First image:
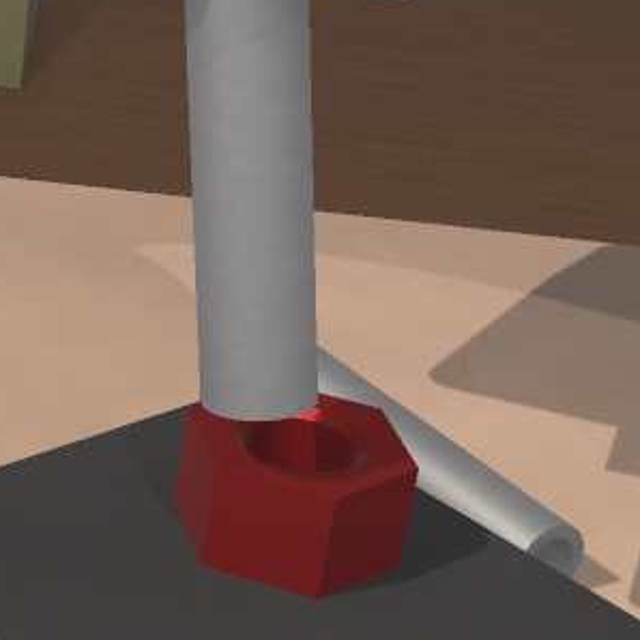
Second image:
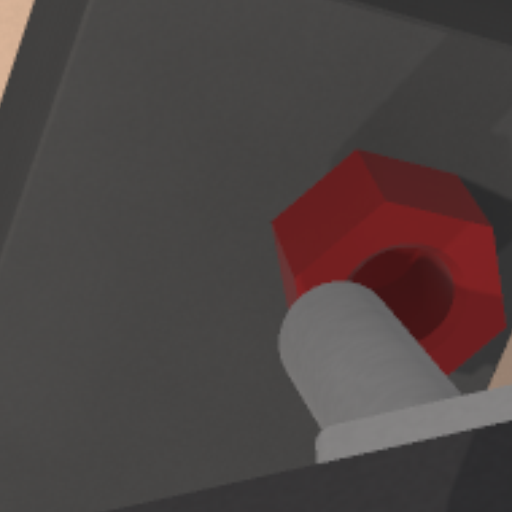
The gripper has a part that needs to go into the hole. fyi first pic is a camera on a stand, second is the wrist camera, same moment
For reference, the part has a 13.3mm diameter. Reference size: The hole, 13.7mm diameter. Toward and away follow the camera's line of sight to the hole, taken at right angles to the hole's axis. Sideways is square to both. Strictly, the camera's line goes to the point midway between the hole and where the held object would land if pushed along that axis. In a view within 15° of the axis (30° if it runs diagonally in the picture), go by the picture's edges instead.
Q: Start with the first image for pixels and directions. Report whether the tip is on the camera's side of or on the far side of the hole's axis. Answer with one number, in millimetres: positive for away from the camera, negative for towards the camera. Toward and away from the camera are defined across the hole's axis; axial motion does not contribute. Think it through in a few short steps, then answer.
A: The first image: tip at x=258, y=399, hole at x=301, y=436
The second image: tip at x=336, y=338, hole at x=402, y=303
Let g be the gap along the axis, d the offset away from the first image's camera, and s the offset to the right in the first image
s ≈ -5.5 mm
In the first image it looks 3.4 mm out along the axis: 0.88 g + 0.48 d + 0.01 s = 3.4
In the second image it looks -8.4 mm across the axis (right is positive): 1.0 d - 0.09 s = -8.4
Solving: g = 8.8 mm, d = -8.9 mm
So: -8.9
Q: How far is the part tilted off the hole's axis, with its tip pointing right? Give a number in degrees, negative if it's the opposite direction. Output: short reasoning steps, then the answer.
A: Tip at x=258, y=399
30 mm back along its center line: x=251, y=148
If it were straight, that would be at x=296, y=159
The difference has a component of 47.4 px left
At about 9.24 px/mm, that's 47.4 / 9.24 = 5.1 mm
Its tail end leans asin(5.1 / 30) = 10° that way, so its tip points right
So: 10
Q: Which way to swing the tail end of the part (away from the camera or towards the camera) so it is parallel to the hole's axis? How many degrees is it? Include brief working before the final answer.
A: If it were straight, the part would be seen about 62° from end-on
It's seen about 68° from end-on
Its tail end leans 68 - 62 = 6° away from the camera, so its tip points towards the camera
So: 6° towards
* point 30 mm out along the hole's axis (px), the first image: x=339, y=210
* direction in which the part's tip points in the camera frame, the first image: [0.09, 0.95, 0.28]
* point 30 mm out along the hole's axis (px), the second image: x=484, y=461
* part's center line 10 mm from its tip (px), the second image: x=361, y=373
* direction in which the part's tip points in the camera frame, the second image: [-0.21, -0.11, 0.97]
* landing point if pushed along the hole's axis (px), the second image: x=318, y=296
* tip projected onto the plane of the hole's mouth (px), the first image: x=248, y=465
